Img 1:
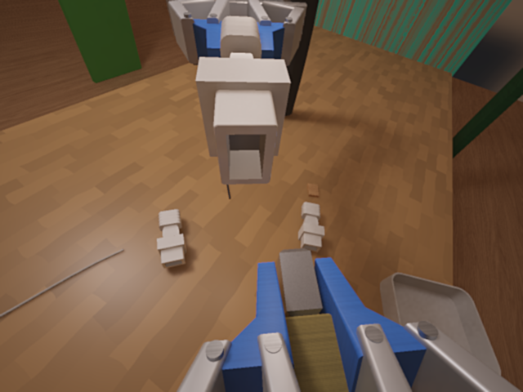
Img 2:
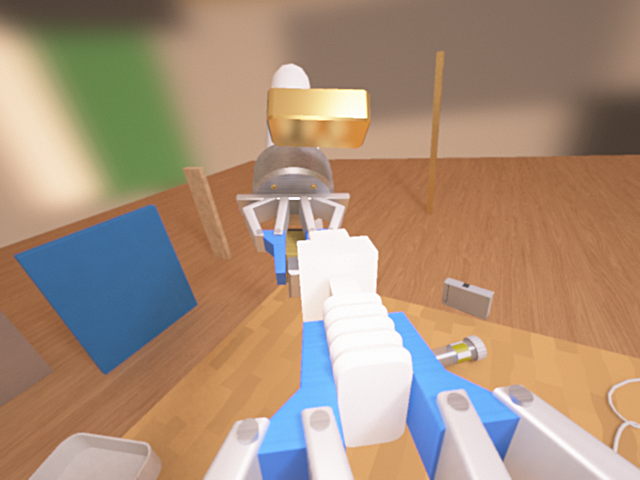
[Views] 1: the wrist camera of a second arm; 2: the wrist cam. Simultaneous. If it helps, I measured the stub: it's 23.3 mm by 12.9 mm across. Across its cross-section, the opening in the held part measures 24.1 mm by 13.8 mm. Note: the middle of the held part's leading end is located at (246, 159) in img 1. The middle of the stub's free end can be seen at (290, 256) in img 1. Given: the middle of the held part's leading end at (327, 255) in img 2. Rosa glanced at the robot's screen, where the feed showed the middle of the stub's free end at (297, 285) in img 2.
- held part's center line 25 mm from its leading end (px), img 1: (243, 118)
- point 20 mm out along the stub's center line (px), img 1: (284, 218)
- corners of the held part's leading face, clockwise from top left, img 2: (308, 231), (345, 228), (345, 276), (311, 279)
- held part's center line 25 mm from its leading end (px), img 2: (334, 276)
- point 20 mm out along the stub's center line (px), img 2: (298, 302)
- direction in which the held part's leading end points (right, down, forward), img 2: [-0.11, -0.39, 0.92]
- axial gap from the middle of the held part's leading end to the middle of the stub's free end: 26.8 mm
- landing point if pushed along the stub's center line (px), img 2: (322, 237)
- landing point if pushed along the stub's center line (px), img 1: (249, 221)

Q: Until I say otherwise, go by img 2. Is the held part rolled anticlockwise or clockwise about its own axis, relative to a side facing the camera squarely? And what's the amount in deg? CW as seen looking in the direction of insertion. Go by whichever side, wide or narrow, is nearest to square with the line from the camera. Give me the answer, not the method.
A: 14° clockwise

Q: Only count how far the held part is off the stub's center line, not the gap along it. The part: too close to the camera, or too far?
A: Too close

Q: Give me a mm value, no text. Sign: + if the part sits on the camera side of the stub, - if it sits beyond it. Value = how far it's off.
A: 34.6

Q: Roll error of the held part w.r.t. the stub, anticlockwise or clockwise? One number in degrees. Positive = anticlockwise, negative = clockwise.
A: 3

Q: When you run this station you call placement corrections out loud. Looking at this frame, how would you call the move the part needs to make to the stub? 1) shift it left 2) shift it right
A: 1

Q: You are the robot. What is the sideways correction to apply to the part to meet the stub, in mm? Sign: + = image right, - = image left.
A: -22.6 mm
